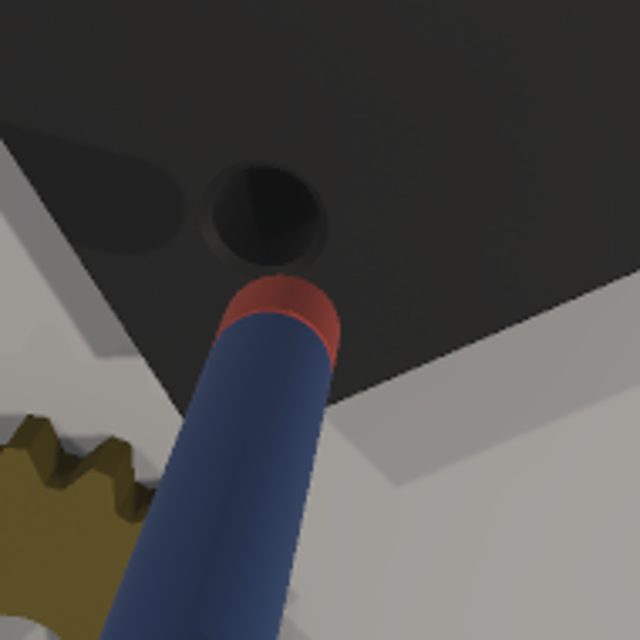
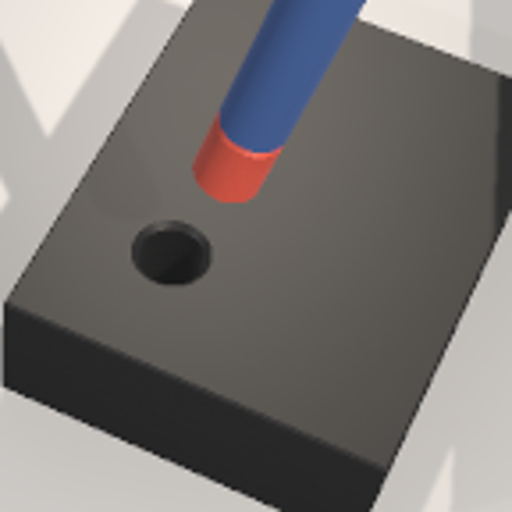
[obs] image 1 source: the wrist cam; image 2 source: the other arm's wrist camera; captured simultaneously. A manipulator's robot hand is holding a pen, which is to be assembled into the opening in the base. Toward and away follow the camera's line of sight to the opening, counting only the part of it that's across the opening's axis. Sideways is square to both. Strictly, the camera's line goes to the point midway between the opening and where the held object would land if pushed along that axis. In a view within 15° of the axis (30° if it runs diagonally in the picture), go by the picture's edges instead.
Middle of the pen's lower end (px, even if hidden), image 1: [282, 327]
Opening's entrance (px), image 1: [263, 220]
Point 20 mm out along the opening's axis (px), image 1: [212, 310]
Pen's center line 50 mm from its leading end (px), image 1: [214, 557]
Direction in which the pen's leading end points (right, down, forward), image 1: [-0.10, -0.26, 0.96]
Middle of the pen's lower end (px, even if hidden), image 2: [224, 178]
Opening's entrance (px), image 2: [171, 253]
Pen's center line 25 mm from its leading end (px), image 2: [290, 53]
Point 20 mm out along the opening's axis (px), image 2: [185, 167]
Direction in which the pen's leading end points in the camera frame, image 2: [-0.22, 0.42, 0.88]
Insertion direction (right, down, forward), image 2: [-0.02, 0.45, 0.89]
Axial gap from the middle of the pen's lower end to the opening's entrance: 24.3 mm
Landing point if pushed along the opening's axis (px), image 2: [204, 282]
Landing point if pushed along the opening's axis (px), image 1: [337, 216]

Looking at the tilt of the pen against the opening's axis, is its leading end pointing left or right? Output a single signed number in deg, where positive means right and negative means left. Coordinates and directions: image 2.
-12

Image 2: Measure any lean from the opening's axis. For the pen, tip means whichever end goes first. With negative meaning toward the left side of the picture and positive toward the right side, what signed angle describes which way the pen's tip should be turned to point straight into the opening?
+12°

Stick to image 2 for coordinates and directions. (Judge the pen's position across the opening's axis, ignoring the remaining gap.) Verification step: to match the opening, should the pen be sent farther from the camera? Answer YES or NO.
YES

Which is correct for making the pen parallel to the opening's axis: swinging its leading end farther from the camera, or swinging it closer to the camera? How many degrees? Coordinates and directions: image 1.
Closer, 11°

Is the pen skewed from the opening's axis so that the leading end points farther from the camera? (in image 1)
Yes
